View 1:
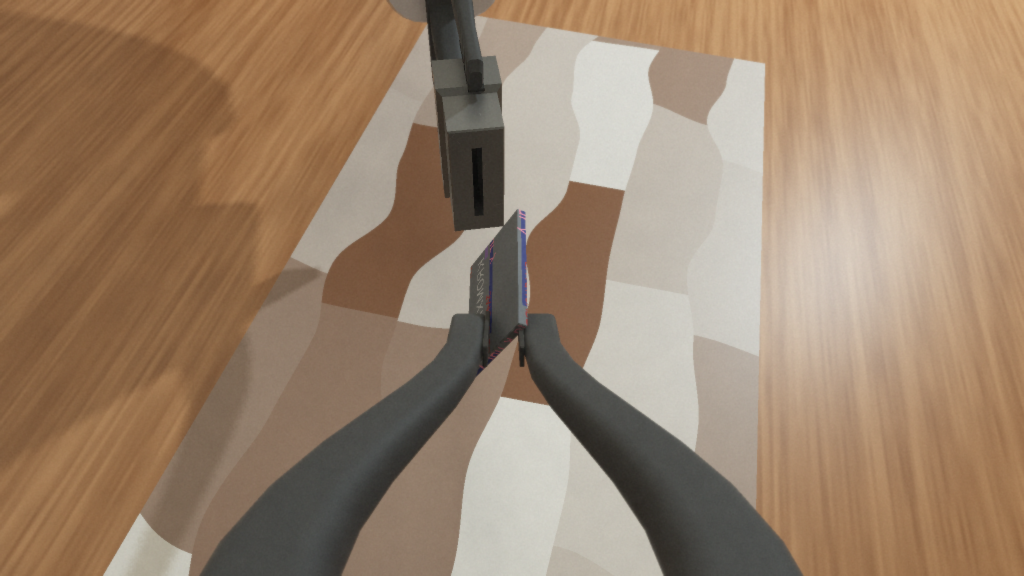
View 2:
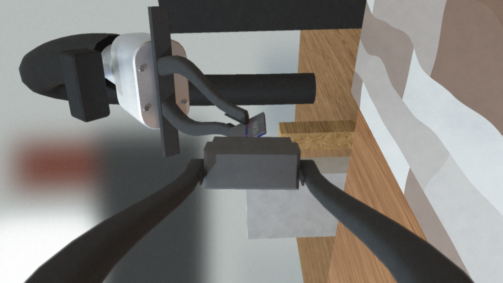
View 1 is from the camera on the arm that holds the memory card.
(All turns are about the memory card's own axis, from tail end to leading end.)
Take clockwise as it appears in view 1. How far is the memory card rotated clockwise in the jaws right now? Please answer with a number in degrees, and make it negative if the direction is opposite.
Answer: 28
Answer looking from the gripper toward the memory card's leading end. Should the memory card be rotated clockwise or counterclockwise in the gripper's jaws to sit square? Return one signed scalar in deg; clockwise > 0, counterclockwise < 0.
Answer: -28
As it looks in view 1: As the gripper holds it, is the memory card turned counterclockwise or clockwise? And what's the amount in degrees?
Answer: clockwise, 28°
